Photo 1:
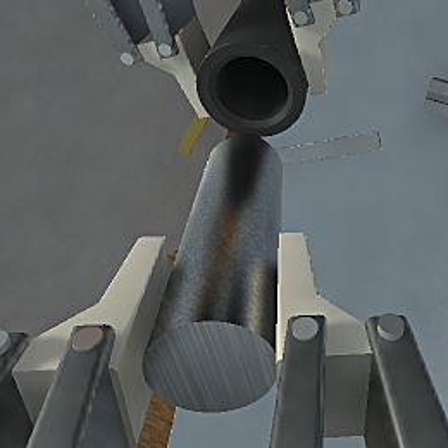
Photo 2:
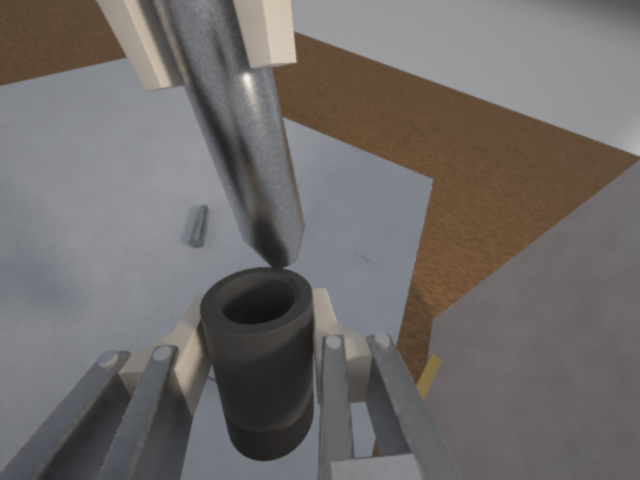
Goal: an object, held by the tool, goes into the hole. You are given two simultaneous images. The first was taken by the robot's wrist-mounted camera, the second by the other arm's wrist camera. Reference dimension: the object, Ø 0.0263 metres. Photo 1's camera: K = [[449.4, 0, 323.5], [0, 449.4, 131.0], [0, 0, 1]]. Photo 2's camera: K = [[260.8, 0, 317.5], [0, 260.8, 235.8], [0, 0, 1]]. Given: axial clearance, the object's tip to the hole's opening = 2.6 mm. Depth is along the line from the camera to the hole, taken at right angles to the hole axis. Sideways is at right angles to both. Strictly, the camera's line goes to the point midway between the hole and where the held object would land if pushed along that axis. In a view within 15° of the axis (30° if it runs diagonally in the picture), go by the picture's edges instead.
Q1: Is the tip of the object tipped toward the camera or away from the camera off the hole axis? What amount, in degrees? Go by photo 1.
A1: 12 degrees away
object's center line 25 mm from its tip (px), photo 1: [242, 183]
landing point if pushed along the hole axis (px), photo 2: [283, 263]
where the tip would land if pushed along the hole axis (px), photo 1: [249, 144]
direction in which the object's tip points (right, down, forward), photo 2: [0.17, 0.83, 0.53]
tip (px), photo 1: [248, 148]
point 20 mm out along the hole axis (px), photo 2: [252, 244]
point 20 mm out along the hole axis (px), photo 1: [238, 124]
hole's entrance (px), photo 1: [250, 93]
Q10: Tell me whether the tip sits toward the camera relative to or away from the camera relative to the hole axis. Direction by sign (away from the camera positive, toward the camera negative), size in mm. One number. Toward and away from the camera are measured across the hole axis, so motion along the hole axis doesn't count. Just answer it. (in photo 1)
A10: +22
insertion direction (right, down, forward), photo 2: [0.00, 0.91, 0.41]
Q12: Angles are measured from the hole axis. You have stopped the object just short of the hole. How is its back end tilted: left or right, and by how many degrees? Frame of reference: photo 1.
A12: Right, 4°
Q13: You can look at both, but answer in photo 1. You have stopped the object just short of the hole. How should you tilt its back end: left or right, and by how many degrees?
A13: Left, 4°
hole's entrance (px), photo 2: [258, 294]
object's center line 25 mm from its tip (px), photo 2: [268, 207]
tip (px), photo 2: [283, 258]
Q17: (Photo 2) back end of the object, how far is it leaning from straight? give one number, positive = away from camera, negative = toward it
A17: -6°
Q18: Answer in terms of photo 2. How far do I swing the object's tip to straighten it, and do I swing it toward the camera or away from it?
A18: 6°, toward the camera
